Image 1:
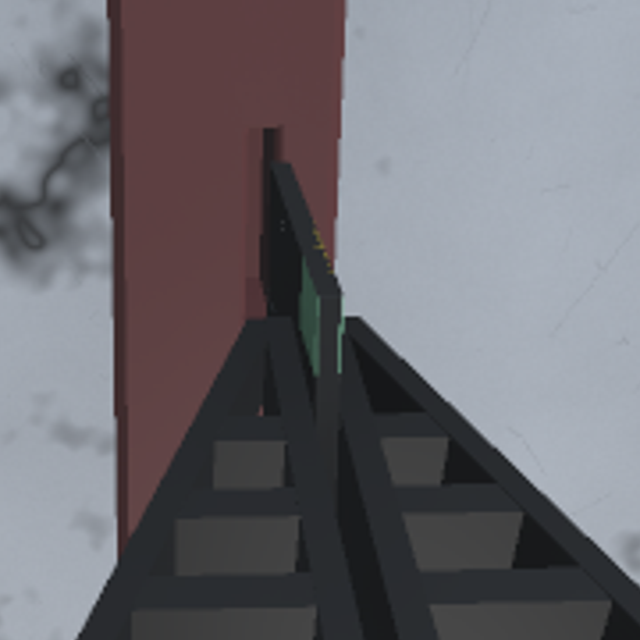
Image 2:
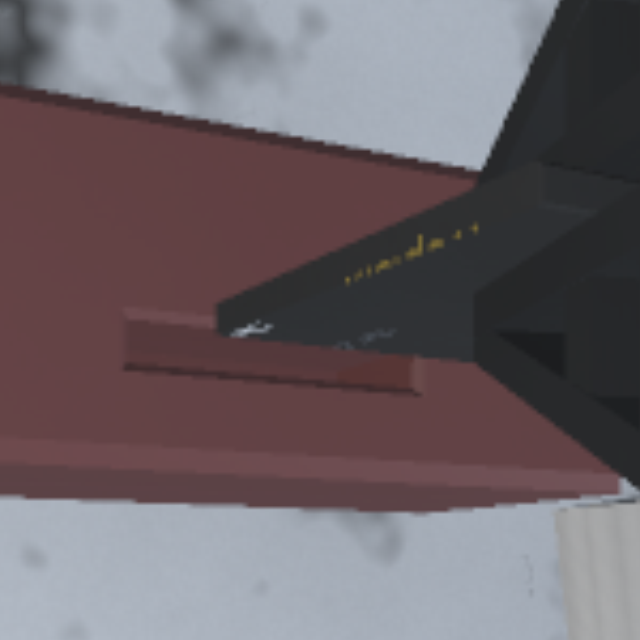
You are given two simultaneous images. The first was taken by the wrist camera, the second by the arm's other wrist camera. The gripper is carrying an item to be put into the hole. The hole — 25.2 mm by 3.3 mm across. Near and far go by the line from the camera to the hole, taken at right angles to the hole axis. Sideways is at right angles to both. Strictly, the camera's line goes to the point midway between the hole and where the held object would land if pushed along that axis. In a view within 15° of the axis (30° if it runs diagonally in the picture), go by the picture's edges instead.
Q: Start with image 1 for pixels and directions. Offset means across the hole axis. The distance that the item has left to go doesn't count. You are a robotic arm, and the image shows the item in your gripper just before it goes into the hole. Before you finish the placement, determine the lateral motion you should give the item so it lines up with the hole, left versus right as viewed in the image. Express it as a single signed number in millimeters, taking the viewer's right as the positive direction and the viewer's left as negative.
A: -0.8 mm

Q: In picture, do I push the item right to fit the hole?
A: No

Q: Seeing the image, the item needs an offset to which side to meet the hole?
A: The left

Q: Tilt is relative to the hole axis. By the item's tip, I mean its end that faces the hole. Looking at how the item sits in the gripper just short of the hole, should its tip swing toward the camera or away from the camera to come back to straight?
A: Its tip should swing 2° toward the camera.

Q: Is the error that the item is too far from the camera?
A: No

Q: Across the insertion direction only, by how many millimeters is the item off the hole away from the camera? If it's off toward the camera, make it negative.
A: -0.6 mm

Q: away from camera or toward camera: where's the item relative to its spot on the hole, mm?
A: toward camera, 0.6 mm
